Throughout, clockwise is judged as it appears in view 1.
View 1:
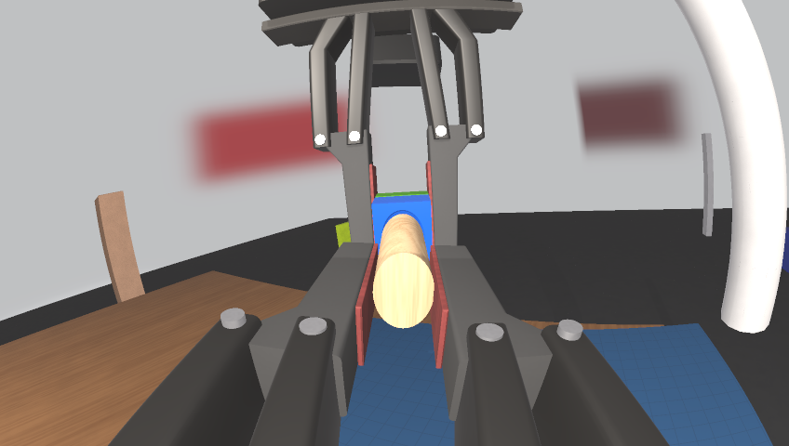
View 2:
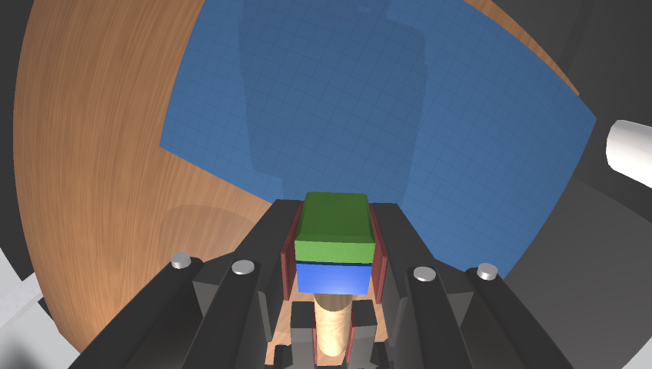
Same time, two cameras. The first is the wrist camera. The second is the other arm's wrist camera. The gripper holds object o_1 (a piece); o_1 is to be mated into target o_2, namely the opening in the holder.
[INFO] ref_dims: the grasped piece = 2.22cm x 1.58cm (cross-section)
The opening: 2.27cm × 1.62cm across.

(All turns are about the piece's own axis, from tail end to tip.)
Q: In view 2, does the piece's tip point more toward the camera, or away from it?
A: toward
